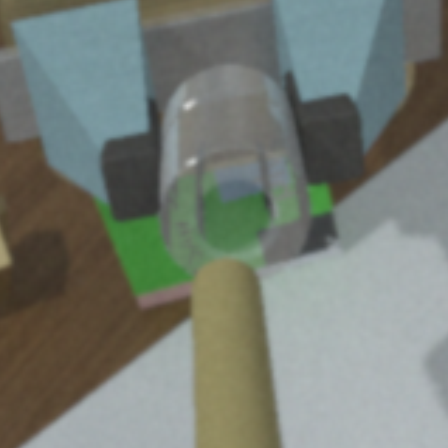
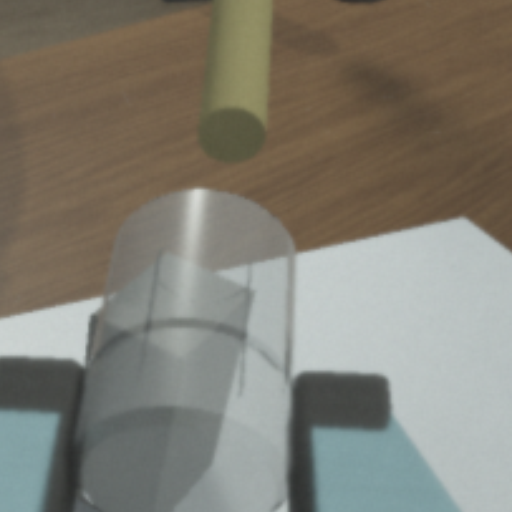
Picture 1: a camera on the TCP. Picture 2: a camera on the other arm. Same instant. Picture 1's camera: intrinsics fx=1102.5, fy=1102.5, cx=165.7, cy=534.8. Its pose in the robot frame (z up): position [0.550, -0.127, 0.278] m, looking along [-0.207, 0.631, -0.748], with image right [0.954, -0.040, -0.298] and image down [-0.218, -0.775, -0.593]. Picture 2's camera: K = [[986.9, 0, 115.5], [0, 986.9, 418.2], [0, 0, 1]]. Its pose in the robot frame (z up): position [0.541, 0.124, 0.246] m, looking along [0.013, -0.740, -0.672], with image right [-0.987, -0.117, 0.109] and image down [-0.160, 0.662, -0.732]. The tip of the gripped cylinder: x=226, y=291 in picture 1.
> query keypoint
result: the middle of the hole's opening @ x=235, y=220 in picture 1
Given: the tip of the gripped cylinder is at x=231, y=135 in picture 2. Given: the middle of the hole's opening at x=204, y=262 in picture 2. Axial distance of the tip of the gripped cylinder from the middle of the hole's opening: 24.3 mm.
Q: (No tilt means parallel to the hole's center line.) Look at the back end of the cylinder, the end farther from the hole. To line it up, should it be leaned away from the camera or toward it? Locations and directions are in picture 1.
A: Away

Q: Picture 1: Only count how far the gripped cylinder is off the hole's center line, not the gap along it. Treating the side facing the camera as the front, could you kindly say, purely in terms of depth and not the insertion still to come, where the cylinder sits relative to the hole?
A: In front of it
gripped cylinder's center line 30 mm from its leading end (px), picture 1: x=235, y=410
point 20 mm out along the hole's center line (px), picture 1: x=241, y=286
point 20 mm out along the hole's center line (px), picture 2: x=215, y=165
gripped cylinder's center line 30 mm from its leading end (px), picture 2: x=241, y=14
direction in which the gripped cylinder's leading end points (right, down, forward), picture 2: [-0.12, 0.81, -0.58]
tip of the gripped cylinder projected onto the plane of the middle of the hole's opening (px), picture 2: x=219, y=250
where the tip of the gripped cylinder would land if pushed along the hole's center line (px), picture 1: x=221, y=210

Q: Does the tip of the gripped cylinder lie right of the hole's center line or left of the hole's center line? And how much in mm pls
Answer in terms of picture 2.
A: right, 1.8 mm

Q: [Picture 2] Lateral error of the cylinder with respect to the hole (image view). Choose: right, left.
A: Right
